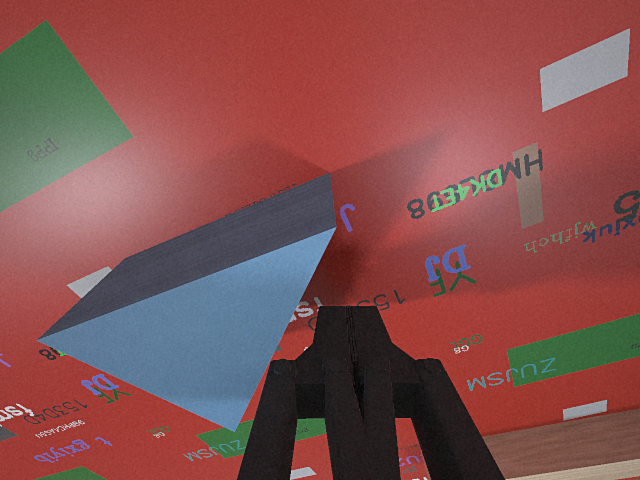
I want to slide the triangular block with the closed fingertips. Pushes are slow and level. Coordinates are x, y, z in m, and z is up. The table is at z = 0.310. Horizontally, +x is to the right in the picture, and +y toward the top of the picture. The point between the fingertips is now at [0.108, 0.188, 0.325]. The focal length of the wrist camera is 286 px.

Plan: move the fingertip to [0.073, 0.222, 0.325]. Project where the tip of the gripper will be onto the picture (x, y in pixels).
[242, 246]

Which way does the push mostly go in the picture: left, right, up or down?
left

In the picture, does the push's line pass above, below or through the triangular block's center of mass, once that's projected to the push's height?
Above it

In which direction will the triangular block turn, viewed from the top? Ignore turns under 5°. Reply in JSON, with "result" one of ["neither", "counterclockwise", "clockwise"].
{"result": "counterclockwise"}
